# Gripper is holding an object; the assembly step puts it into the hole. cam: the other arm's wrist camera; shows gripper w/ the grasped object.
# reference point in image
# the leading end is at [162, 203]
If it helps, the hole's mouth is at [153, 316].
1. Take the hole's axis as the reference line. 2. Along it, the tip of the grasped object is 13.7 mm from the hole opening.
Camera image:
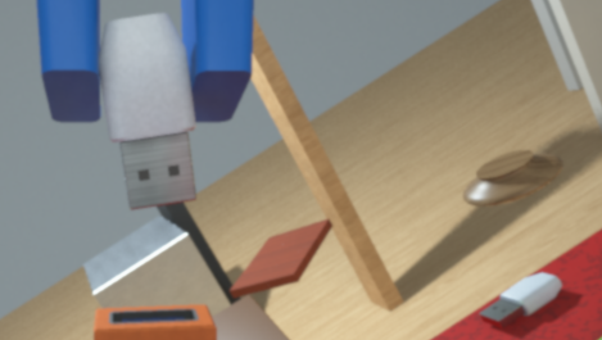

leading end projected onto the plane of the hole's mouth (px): [164, 277]
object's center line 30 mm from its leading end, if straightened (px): [158, 26]
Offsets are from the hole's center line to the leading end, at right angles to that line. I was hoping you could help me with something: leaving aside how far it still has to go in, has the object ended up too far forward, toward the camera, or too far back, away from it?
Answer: back
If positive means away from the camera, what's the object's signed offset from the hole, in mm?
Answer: +22 mm
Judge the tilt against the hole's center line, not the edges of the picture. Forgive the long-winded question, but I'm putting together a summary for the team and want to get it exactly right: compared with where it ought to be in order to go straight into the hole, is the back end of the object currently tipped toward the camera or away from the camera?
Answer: Away
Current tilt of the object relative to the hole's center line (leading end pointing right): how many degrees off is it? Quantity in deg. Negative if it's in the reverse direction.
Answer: +7
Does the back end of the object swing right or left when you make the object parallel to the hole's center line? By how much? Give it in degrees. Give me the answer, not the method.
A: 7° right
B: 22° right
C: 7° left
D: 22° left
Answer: A
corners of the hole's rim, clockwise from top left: [112, 312], [192, 309], [195, 319], [112, 323]
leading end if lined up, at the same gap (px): [150, 227]
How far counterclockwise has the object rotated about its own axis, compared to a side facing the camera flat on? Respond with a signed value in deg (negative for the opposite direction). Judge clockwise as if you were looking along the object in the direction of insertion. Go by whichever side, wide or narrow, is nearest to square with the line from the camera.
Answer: +4
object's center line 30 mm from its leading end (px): [137, 29]
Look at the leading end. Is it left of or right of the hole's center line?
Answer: right
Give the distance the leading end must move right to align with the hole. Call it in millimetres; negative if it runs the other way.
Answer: -2
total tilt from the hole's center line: 7°
